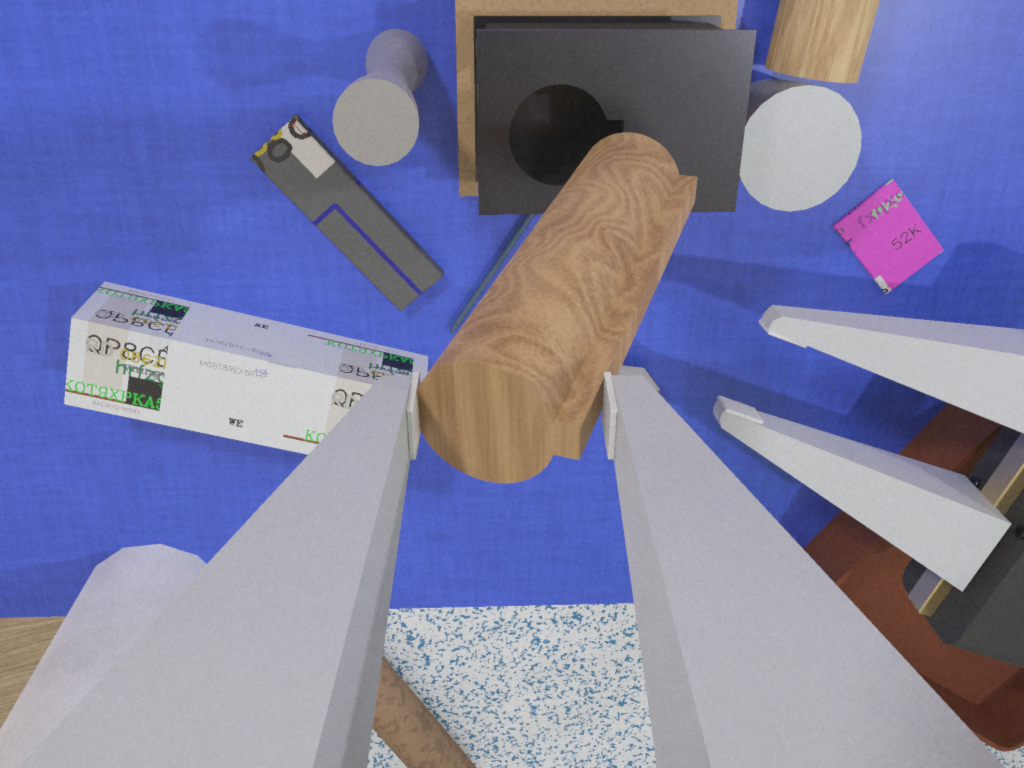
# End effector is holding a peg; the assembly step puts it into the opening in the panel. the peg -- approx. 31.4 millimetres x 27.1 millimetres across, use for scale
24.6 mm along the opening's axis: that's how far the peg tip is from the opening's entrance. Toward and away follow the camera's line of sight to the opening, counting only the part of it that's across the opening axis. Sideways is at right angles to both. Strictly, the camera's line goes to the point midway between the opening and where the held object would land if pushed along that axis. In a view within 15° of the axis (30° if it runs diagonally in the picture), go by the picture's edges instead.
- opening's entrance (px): (558, 136)
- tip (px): (629, 181)
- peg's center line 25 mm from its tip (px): (606, 221)
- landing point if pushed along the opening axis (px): (615, 159)
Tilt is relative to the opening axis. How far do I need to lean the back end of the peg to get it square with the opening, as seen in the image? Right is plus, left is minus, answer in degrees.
24°
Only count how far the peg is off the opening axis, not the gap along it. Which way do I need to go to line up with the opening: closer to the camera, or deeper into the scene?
Closer to the camera.
